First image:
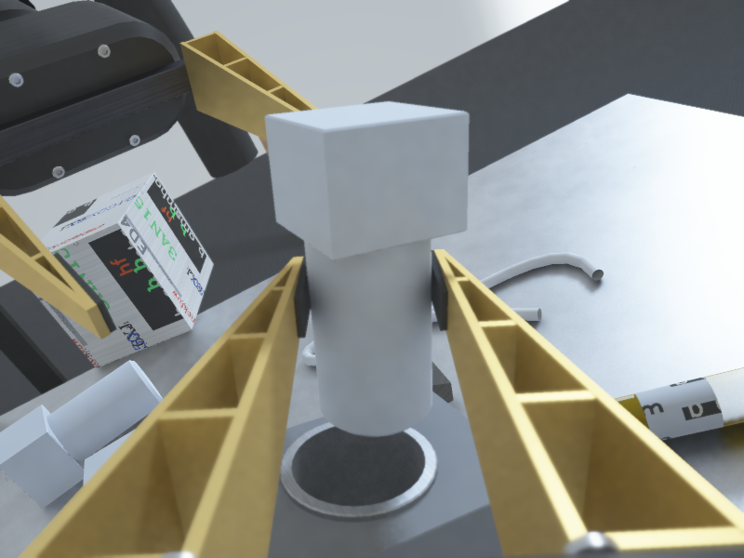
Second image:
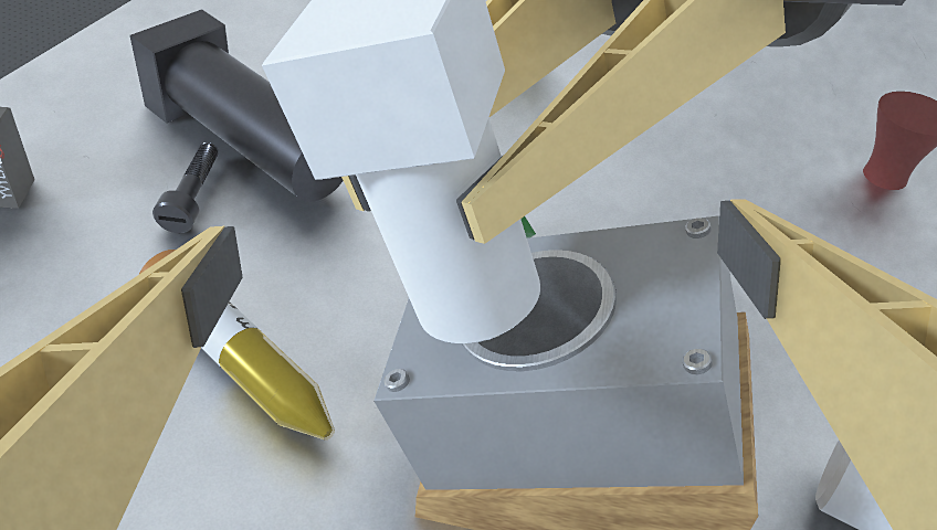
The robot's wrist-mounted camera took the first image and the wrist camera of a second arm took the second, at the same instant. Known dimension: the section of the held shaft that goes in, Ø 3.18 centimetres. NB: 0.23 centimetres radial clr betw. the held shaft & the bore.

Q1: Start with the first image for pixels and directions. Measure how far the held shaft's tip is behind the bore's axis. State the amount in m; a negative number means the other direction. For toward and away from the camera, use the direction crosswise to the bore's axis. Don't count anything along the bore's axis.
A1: 0.0116
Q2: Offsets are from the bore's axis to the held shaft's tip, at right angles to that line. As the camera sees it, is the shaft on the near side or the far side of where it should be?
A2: the far side
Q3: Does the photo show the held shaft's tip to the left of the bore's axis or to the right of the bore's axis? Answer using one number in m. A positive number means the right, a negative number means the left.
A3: 0.0058
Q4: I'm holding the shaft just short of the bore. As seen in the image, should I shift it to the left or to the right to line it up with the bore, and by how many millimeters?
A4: To the left, 5.8 mm
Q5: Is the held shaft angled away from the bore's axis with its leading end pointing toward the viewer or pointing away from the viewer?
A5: away
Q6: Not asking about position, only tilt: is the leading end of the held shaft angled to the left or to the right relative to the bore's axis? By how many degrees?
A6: 0°
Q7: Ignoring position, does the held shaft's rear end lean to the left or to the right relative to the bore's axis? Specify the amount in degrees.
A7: 0°
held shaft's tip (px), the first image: (376, 406)
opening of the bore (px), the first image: (358, 459)
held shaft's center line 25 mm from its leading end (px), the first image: (372, 327)
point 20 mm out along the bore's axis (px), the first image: (354, 395)
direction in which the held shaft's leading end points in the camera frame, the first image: [0.05, 0.92, 0.39]
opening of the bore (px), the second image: (533, 303)
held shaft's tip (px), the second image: (480, 303)
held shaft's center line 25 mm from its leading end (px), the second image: (452, 226)
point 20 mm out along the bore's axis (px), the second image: (512, 246)
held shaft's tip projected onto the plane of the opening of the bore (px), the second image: (491, 328)
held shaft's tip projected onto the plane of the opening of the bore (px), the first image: (377, 434)
